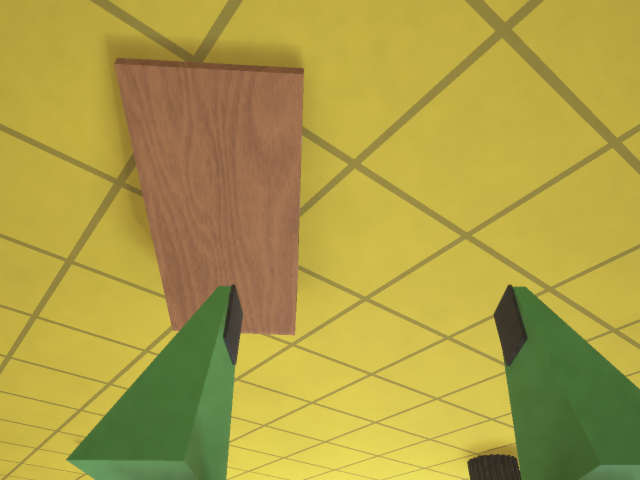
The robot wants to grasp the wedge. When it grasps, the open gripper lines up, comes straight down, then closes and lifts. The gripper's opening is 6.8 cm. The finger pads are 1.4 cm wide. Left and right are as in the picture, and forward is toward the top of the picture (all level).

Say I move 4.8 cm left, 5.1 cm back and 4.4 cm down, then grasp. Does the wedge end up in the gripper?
Yes.
